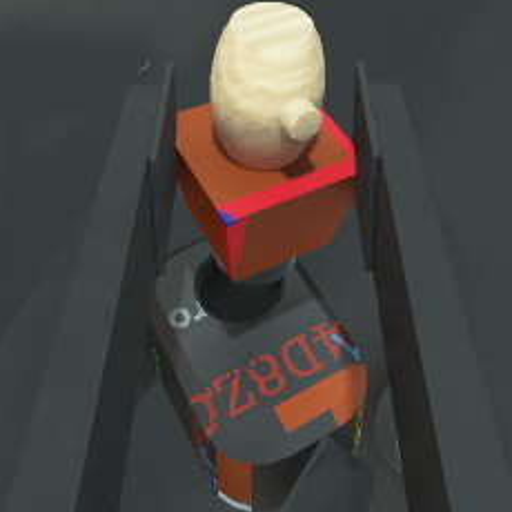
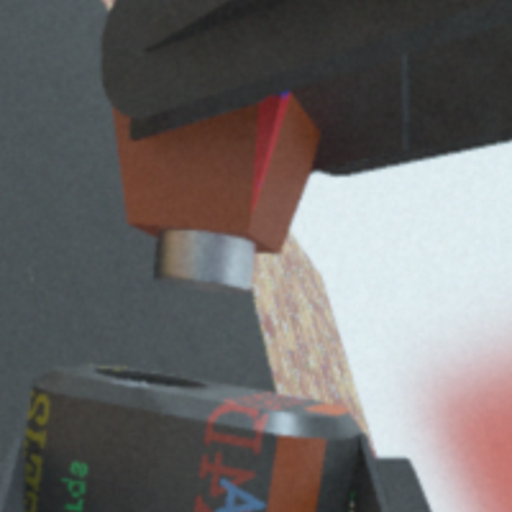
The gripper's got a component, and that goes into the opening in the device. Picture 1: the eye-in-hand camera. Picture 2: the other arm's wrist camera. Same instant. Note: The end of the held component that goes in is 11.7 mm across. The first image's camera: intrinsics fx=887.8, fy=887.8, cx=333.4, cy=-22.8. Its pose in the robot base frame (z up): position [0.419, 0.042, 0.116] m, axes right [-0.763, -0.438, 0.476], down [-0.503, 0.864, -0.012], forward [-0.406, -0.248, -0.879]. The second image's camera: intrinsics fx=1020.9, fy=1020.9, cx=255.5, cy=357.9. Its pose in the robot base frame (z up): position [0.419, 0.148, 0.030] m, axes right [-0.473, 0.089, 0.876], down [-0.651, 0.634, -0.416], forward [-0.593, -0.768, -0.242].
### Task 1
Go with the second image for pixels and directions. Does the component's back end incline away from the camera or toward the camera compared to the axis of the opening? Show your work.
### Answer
If it were straight, the component would be seen about 90° from end-on
It's seen about 96° from end-on
Its back end leans 96 - 90 = 6° away from the camera, so its tip points toward the camera
Answer: away
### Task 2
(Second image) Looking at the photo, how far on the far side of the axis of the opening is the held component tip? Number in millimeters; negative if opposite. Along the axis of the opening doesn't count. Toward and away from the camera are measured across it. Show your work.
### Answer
The second image: tip at [201, 285], opening at [151, 378]
The first image: tip at [255, 253], opening at [239, 282]
Let g be the gap along the axis, d the offset away from the second image's camera, and s the offset to the right in the second image
s ≈ 4.3 mm
In the second image it looks 11.6 mm out along the axis: 1.0 g + 0.09 d = 11.6
In the first image it looks 2.4 mm across the axis (right is positive): 0.7 d + 0.72 s = 2.4
Solving: g = 11.7 mm, d = -1.0 mm
Answer: -1.0
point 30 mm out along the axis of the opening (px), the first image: [235, 147]
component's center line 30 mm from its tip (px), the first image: [267, 88]
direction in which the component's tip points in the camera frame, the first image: [-0.09, 0.85, 0.52]
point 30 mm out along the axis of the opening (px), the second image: [187, 126]
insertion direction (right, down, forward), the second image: [-0.15, 0.99, 0.06]
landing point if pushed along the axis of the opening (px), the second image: [187, 384]
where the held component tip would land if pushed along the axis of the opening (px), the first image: [256, 302]
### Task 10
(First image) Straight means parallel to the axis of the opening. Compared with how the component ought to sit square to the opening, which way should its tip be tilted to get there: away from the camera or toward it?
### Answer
Away from the camera
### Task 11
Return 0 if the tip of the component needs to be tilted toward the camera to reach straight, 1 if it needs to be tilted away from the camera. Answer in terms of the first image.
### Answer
1
